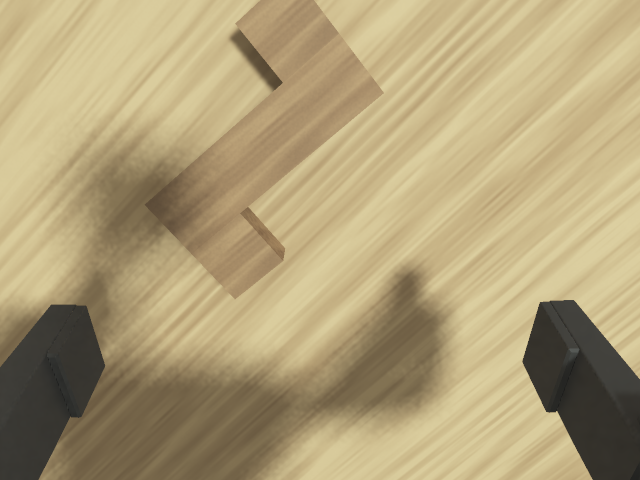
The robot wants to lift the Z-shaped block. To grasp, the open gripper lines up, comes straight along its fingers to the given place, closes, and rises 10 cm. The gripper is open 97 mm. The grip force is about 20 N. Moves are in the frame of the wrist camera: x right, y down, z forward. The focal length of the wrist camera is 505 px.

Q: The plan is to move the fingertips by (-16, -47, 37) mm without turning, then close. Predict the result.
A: It slips out of the fingers as they lift.

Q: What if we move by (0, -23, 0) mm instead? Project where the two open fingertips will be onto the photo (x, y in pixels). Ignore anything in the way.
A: (97, 232) and (529, 229)
